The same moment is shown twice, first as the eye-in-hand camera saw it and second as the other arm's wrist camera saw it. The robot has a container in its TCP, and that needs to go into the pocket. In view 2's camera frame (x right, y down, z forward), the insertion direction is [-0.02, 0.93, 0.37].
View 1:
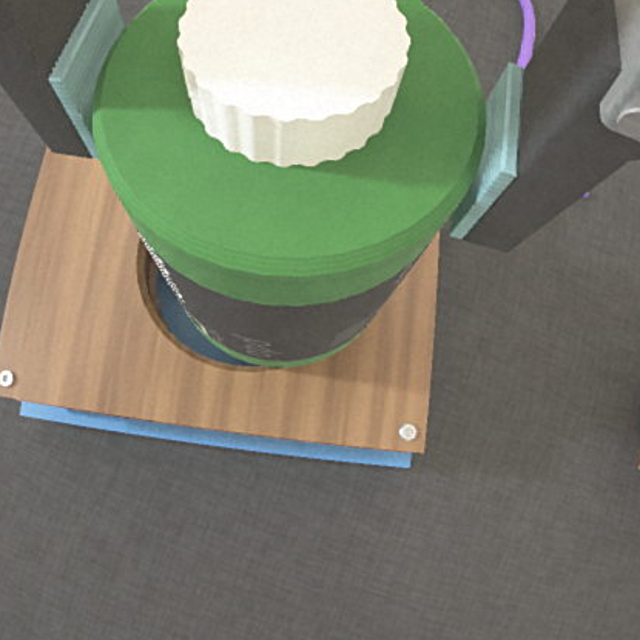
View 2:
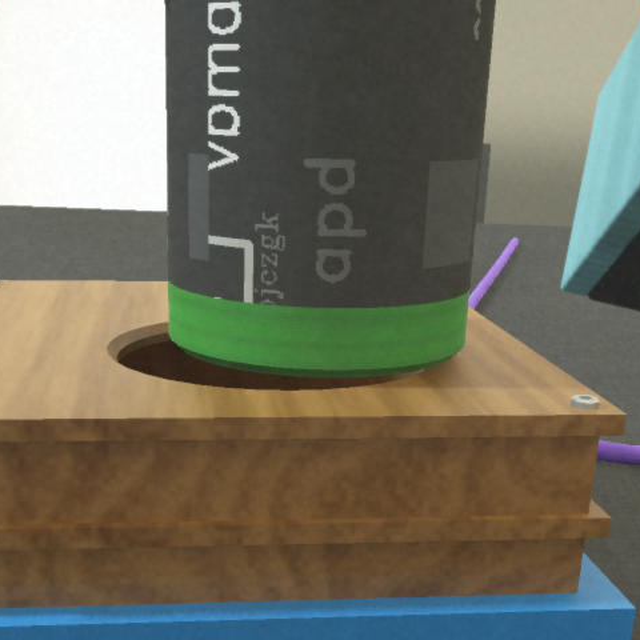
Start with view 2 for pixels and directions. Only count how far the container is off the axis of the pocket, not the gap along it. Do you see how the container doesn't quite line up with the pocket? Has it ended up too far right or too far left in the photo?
It's ended up too far right.
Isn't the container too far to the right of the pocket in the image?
Yes
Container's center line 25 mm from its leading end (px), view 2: (320, 221)
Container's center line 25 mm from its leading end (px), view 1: (282, 232)
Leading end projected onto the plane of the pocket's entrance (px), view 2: (315, 349)
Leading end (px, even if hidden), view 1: (281, 263)
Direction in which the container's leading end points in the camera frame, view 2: [-0.02, 0.93, 0.37]
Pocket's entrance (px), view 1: (251, 256)
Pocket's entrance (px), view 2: (271, 347)
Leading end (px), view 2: (316, 343)
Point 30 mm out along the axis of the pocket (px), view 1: (247, 216)
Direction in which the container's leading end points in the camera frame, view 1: [-0.02, 0.18, 0.98]
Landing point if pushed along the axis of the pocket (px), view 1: (281, 265)
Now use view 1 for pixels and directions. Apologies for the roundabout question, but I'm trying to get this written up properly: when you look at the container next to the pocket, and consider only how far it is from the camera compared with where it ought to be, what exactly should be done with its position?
Move it farther from the camera
